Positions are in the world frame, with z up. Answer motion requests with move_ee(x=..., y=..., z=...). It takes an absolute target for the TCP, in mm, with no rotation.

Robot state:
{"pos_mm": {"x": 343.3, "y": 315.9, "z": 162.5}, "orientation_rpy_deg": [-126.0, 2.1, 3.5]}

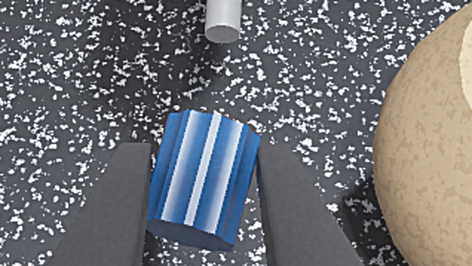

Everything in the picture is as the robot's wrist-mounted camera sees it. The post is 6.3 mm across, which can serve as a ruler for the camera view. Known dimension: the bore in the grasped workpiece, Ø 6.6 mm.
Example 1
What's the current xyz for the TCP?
{"x": 343.3, "y": 315.9, "z": 162.5}
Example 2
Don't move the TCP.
move_ee(x=343.3, y=315.9, z=162.5)
